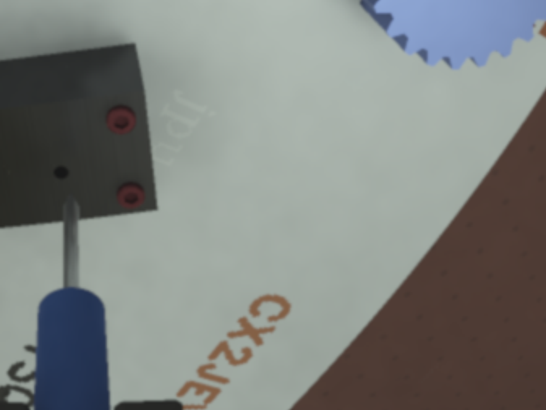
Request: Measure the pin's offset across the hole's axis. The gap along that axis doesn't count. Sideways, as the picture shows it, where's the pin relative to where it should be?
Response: Too far right
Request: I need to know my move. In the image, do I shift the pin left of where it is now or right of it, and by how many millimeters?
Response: Left of it, 2.0 mm
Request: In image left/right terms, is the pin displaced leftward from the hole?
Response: No
